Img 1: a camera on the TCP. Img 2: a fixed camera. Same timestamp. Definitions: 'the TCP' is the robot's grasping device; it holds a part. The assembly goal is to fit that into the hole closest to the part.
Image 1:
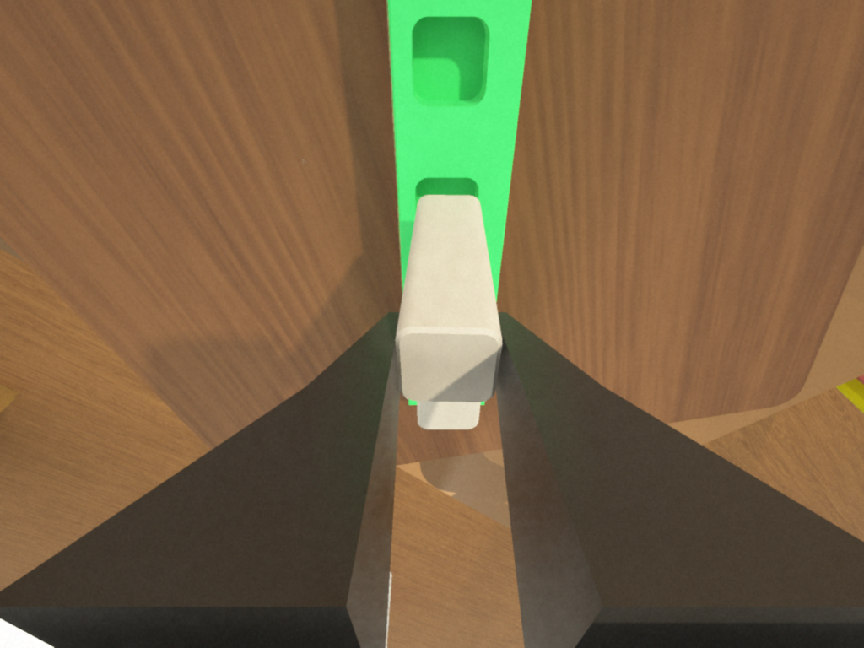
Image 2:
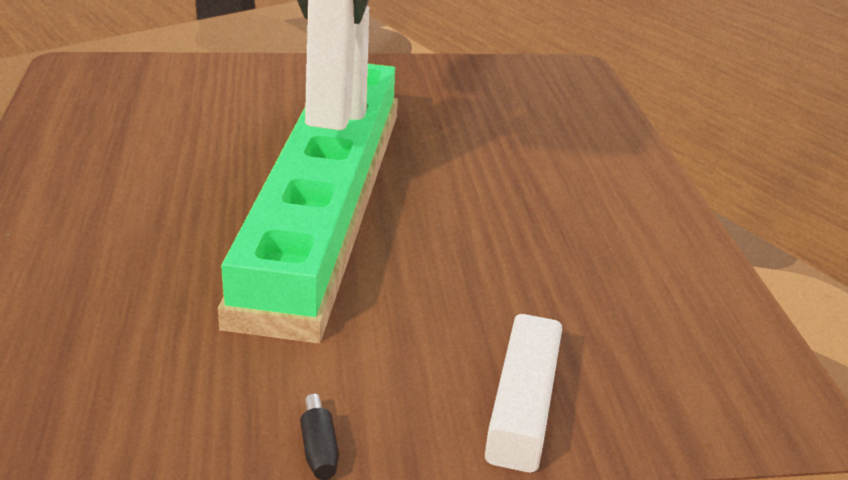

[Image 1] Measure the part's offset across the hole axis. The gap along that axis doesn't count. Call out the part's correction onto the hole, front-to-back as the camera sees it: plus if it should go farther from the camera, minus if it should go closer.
+1 mm

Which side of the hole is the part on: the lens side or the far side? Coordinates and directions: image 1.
the lens side

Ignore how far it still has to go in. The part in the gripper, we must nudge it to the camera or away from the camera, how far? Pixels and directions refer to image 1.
Away from the camera, 1 mm.

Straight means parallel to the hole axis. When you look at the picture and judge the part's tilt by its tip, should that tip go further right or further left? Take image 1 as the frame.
The tip should go further left.

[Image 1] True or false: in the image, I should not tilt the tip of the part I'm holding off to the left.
False

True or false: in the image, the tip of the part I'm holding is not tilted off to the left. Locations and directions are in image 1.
True
